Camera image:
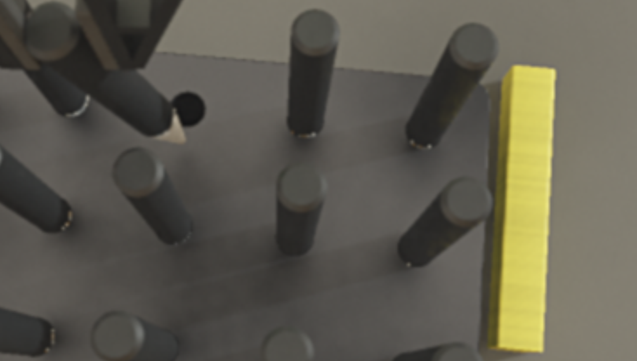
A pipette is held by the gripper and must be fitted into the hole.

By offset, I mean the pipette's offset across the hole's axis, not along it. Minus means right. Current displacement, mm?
3.5 mm
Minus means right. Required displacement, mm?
-3.5 mm
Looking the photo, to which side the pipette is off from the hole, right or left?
Left
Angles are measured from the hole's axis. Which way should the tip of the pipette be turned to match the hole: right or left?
Left
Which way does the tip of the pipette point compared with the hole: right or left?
Right
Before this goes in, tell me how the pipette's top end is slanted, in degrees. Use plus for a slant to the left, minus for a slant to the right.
+9°
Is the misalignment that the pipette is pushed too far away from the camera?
No
